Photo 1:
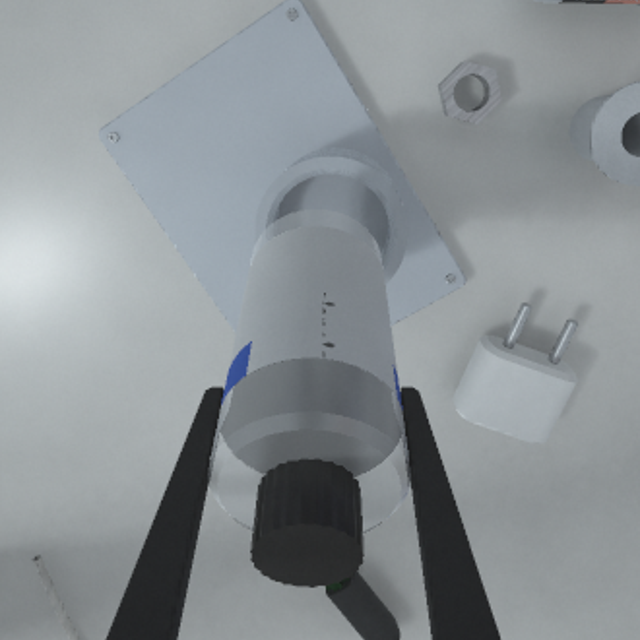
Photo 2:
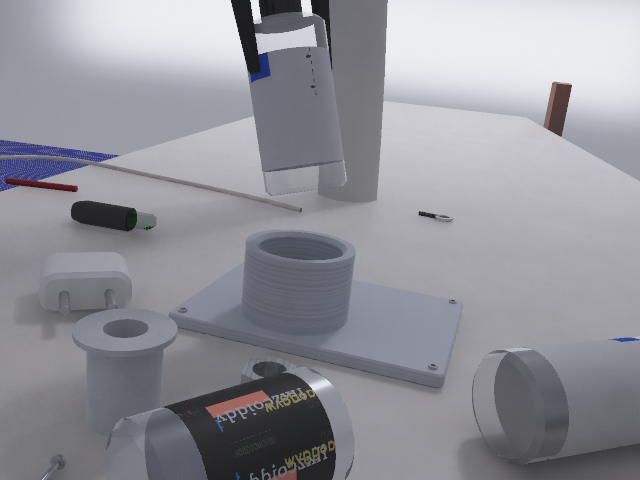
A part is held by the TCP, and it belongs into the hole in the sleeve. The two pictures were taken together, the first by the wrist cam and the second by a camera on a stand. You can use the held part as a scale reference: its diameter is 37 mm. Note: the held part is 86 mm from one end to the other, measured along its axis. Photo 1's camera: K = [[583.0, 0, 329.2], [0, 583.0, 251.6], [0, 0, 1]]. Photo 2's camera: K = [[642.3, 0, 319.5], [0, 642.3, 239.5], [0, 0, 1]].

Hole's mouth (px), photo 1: (330, 234)
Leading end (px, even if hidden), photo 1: (316, 262)
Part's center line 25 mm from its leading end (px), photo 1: (315, 317)
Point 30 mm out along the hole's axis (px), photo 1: (325, 258)
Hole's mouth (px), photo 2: (301, 244)
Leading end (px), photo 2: (306, 190)
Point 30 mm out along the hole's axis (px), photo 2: (307, 180)
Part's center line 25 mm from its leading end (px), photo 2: (298, 135)
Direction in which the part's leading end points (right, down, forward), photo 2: [0.14, 0.99, 0.08]
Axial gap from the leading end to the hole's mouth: 24 mm
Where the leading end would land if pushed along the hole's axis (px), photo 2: (301, 242)
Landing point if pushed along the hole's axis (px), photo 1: (322, 242)
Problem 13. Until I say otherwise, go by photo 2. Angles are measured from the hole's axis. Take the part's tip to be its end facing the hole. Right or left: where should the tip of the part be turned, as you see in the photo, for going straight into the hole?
left
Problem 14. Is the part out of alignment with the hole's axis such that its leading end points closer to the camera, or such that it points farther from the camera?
Closer
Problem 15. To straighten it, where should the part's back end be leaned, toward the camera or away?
It should be leaned toward the camera.
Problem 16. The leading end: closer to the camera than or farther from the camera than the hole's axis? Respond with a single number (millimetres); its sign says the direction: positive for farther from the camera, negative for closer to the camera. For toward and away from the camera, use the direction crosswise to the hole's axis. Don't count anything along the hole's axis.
4
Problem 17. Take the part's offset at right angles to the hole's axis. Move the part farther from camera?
No
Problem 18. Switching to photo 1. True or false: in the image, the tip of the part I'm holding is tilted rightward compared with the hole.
False
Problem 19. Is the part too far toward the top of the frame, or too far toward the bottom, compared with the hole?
Too far toward the bottom
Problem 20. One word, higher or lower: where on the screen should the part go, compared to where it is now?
higher
